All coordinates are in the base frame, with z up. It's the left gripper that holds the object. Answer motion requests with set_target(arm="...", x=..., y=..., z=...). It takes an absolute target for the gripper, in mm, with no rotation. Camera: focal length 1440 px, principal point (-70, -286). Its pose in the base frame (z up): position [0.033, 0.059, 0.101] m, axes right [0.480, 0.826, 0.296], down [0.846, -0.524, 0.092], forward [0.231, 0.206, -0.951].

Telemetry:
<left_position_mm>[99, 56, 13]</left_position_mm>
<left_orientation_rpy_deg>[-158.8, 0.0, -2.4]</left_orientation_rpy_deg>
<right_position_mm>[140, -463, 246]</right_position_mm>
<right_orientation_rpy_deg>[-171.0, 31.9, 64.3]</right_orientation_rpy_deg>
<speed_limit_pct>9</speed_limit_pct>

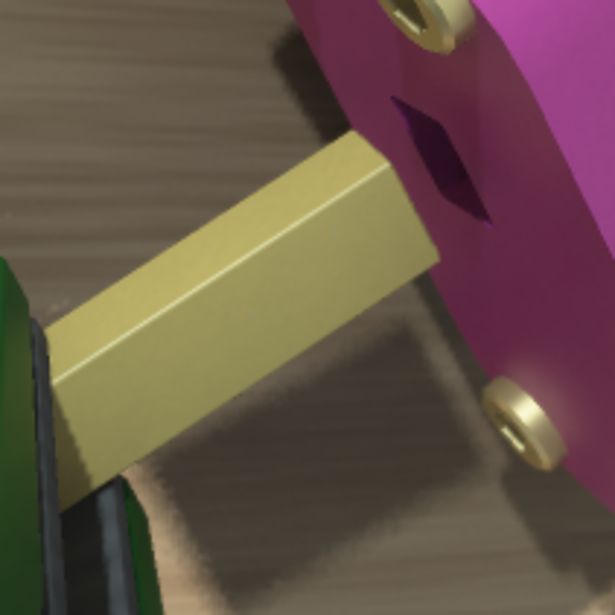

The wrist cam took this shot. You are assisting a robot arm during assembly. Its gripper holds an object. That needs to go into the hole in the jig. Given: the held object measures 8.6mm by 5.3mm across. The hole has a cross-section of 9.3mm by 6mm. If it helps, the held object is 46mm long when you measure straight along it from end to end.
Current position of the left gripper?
[99, 56, 13]
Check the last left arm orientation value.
[-158.8, 0.0, -2.4]
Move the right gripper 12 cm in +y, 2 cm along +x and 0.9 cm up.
set_target(arm="right", x=160, y=-343, z=255)
